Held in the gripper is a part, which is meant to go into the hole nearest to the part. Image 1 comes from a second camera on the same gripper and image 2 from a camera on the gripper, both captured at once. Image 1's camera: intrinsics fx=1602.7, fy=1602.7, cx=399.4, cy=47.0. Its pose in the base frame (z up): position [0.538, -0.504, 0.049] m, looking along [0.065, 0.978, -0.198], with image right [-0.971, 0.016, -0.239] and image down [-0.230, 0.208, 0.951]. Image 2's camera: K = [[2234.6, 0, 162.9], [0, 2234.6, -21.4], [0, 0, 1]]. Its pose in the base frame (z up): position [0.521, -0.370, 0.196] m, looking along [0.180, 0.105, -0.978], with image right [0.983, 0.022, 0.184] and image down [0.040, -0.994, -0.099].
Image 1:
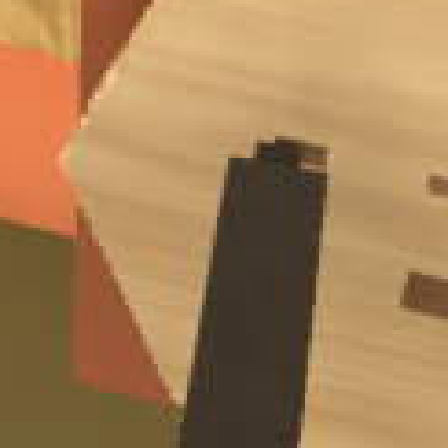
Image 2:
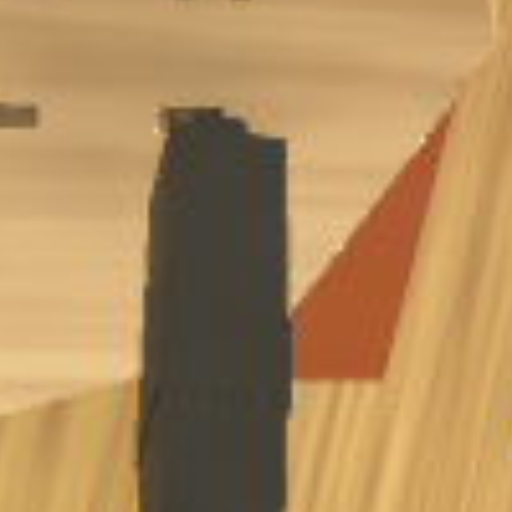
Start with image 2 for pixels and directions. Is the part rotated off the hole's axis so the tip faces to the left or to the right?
Right

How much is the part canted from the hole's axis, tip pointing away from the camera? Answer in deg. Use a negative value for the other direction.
3

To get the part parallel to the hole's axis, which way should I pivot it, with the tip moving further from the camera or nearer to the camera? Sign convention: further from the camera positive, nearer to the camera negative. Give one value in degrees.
-3

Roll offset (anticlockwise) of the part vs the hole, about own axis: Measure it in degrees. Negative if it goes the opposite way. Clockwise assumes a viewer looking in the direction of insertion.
-4
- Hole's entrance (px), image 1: (301, 152)
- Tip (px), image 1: (278, 151)
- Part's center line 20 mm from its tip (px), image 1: (254, 324)
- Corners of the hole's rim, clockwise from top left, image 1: (277, 136), (328, 148), (325, 169), (274, 156)
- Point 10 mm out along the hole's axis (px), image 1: (272, 229)
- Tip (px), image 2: (218, 124)
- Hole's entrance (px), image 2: (190, 121)
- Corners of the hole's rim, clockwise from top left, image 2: (162, 107), (223, 108), (218, 135), (157, 133)
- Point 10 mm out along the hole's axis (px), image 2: (209, 207)
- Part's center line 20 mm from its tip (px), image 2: (214, 301)
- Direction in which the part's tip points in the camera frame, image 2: [0.03, -0.54, 0.84]
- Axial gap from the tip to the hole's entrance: 0 mm
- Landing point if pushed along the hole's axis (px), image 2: (217, 121)
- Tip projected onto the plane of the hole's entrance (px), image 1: (279, 148)

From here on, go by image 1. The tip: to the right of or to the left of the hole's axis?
Left

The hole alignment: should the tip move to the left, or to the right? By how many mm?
2 mm right
